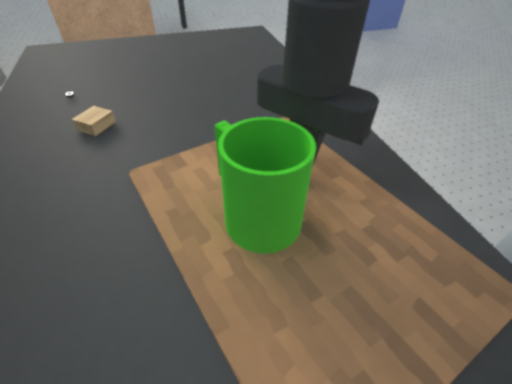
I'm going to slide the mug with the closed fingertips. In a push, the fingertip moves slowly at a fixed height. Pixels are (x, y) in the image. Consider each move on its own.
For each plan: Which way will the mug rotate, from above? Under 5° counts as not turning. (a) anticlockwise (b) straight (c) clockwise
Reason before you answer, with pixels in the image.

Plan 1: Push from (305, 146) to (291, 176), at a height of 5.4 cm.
Center of mass: (260, 188)
Looking along the push, its line passes 2.5 cm left of the center of mass.
Pushing on the left turns it clockwise.
Answer: c

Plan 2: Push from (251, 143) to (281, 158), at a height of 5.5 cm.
Center of mass: (260, 188)
Looking along the push, its line passes 3.3 cm left of the center of mass.
Pushing on the left turns it clockwise.
Answer: c
